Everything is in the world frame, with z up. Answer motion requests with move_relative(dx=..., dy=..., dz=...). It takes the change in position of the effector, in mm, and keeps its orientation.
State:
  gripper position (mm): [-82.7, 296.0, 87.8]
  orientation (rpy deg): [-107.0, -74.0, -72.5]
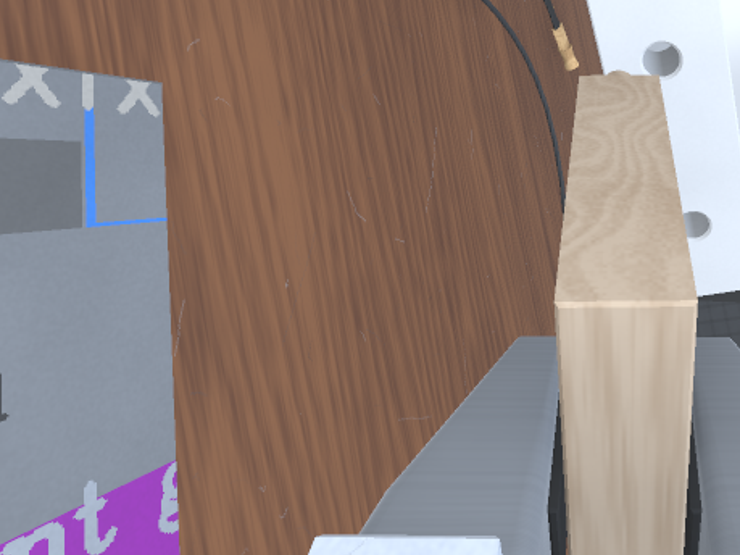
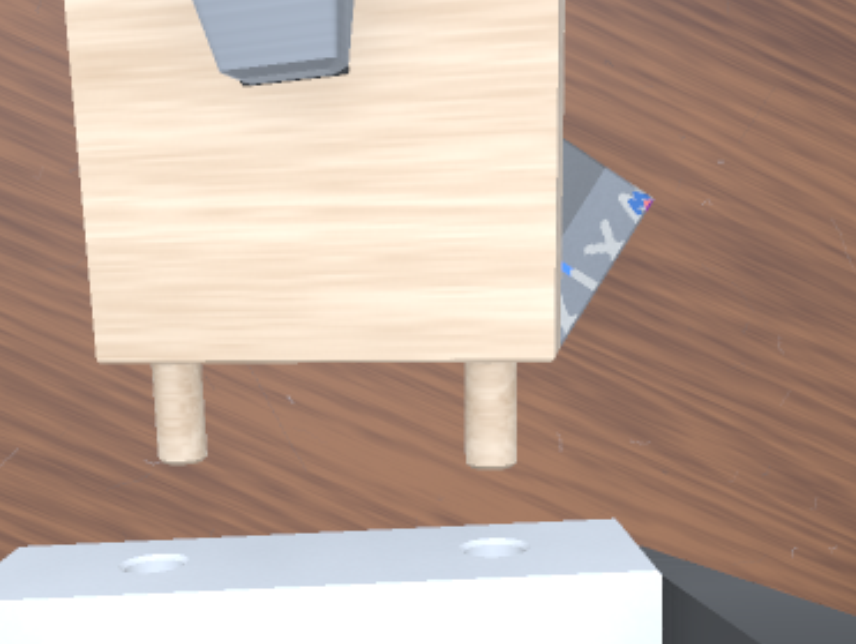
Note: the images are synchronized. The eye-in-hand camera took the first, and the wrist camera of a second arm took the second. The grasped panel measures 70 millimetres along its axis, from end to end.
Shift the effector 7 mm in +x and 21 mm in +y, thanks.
move_relative(dx=7.0, dy=21.0, dz=0.0)

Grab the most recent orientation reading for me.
[-107.0, -74.0, -72.5]
